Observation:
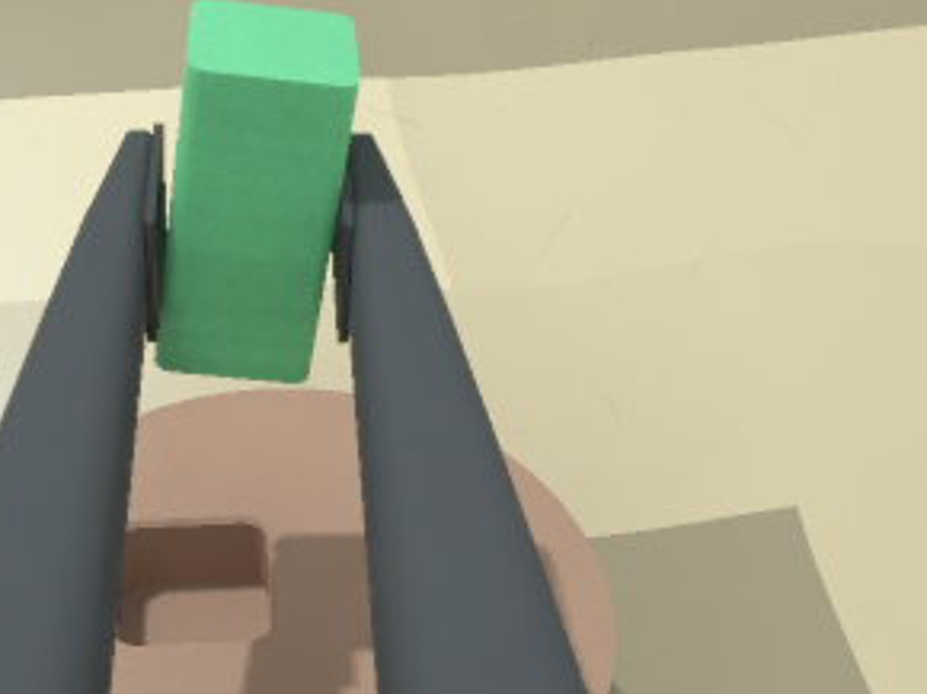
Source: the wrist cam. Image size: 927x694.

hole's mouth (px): (191, 578)
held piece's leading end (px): (232, 332)
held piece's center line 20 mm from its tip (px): (256, 163)
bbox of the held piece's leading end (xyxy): [153, 283, 309, 385]
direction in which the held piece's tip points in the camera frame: [-0.13, 0.84, 0.53]
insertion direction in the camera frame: [0.01, 0.81, 0.59]
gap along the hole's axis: 3.29 cm
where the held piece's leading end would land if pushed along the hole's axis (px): (239, 556)
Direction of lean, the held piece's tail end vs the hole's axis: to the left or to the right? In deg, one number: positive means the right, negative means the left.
8
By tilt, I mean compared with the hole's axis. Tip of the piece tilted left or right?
Left
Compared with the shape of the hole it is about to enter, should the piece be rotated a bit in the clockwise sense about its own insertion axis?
No
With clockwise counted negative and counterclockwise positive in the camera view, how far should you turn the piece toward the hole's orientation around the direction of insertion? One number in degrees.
+3°
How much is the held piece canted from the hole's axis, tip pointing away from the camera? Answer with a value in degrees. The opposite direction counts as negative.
-3
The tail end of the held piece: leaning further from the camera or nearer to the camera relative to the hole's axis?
further
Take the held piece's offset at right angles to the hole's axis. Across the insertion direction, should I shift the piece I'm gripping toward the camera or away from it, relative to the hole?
I should shift it toward the camera.
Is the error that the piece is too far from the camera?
Yes
